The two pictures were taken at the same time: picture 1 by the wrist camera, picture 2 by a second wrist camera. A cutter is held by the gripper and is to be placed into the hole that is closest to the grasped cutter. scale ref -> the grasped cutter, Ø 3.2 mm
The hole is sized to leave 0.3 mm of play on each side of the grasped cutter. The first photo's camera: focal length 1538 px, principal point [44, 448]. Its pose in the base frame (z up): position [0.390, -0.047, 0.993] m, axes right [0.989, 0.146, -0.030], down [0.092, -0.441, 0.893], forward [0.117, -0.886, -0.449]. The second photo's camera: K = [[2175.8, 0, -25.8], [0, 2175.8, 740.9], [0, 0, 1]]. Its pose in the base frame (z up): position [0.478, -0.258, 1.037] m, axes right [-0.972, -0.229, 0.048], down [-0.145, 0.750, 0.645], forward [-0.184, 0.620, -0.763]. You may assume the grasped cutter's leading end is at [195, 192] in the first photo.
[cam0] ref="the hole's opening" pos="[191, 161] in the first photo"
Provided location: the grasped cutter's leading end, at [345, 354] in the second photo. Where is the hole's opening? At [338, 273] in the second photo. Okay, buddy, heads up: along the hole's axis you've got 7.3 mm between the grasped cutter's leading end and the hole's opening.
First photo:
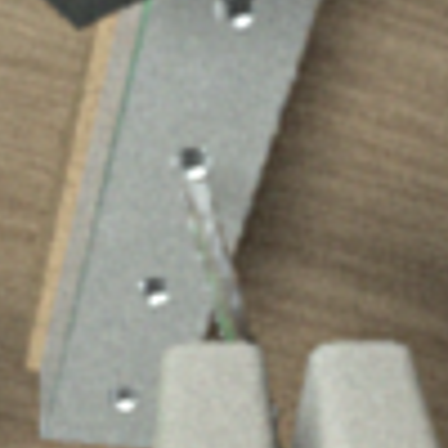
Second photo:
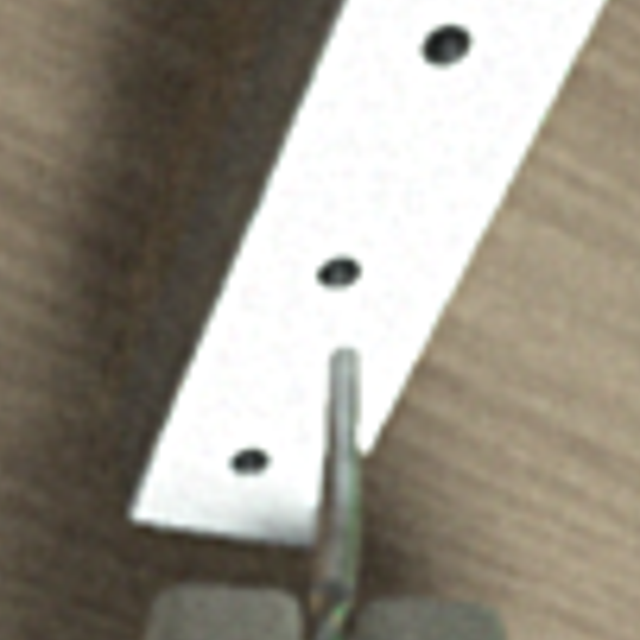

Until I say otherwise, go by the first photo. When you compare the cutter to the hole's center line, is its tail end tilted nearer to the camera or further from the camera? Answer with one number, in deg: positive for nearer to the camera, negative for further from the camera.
0
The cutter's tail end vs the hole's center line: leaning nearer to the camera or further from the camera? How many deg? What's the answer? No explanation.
0 deg
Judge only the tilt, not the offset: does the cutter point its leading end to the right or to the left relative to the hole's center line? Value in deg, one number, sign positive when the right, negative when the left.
-8
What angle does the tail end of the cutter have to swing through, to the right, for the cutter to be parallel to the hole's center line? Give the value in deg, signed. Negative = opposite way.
-8
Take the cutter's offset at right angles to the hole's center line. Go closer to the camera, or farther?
Farther.
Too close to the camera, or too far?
Too close.
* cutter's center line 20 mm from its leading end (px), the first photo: [234, 320]
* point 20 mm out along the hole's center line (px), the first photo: [203, 287]
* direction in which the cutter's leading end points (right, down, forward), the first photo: [-0.14, -0.76, 0.63]
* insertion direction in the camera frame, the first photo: [0.00, -0.78, 0.62]
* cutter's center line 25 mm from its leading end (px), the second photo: [332, 595]
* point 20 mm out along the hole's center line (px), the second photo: [367, 452]
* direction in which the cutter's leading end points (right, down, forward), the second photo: [0.14, -0.78, 0.61]
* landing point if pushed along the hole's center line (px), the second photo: [335, 293]
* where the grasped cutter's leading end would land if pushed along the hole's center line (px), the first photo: [191, 148]
